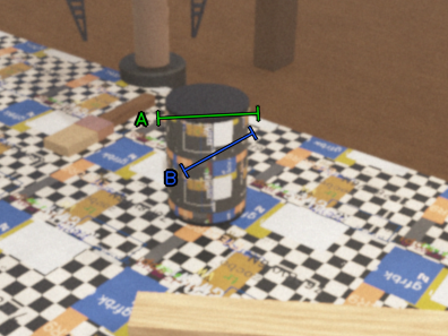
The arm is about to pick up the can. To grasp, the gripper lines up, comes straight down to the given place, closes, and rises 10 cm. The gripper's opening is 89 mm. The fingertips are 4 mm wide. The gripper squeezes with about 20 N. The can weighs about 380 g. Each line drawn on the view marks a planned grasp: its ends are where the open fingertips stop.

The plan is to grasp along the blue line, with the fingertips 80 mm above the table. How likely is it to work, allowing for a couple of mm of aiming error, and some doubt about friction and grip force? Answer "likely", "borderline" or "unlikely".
unlikely
